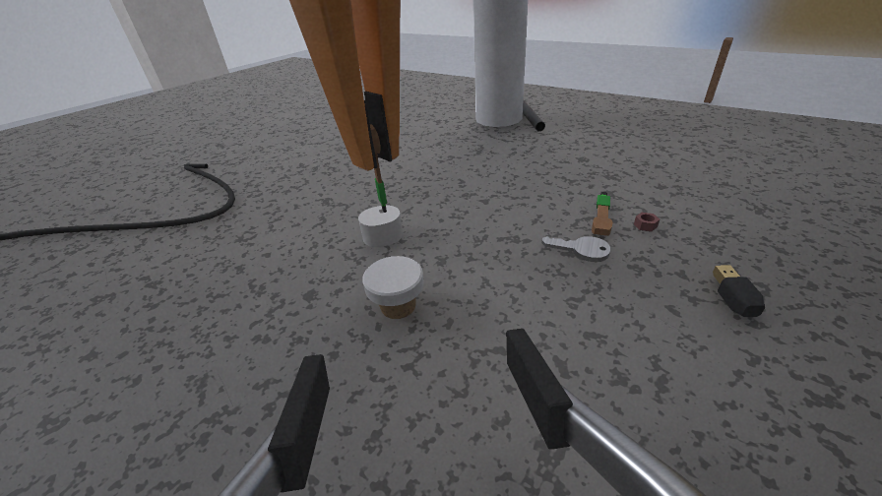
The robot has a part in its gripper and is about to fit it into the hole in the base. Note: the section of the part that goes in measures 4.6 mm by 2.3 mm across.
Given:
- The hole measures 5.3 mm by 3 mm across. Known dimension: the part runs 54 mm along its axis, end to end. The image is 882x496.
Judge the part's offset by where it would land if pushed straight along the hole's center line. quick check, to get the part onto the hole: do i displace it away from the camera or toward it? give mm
away from the camera, 19.9 mm
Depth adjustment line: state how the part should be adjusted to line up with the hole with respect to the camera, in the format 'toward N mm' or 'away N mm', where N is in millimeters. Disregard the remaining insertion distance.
away 19.9 mm
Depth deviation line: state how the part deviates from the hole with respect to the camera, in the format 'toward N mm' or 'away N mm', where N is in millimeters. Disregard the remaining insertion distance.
toward 19.9 mm
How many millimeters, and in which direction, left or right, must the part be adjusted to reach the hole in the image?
2.1 mm, left
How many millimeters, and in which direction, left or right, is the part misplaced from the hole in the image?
2.1 mm, right
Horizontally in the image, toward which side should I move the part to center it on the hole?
The left.
